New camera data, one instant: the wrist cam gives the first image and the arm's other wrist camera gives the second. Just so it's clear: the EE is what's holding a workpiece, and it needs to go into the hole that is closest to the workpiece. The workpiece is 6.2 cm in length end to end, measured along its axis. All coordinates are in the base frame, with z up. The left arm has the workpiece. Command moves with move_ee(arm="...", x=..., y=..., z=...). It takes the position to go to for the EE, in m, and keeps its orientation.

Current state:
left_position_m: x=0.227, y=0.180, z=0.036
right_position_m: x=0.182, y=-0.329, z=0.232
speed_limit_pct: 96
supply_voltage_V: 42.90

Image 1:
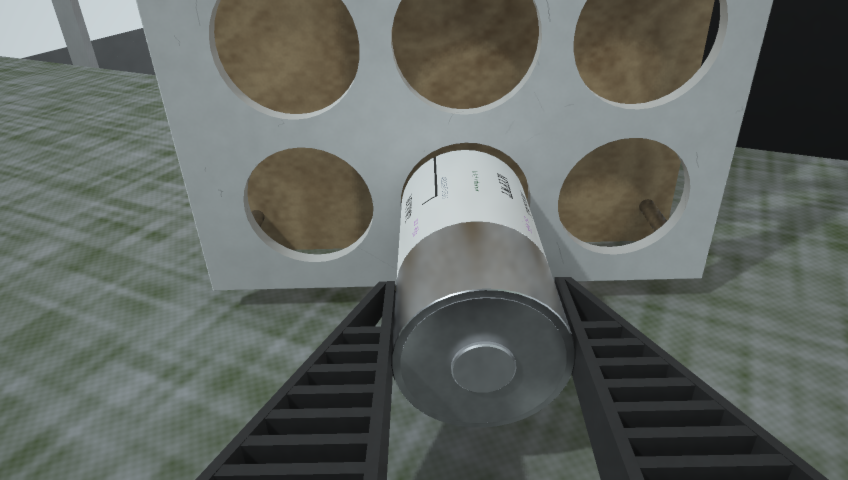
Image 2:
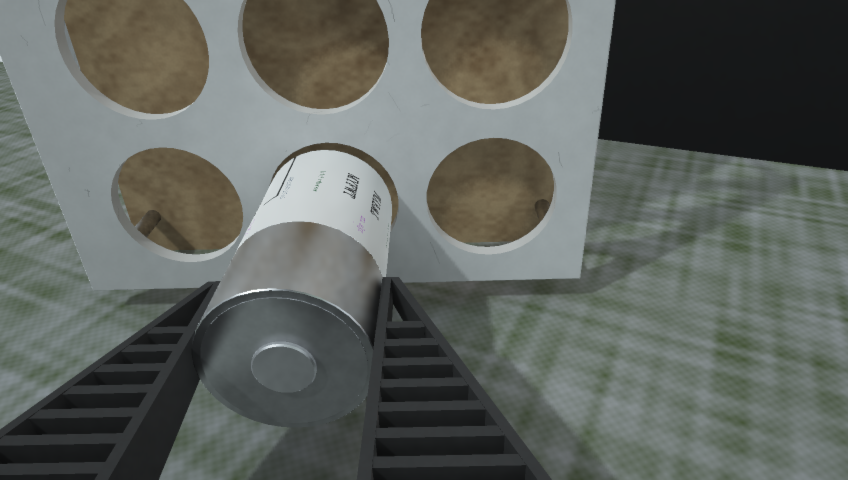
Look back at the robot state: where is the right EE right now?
x=0.182, y=-0.329, z=0.232
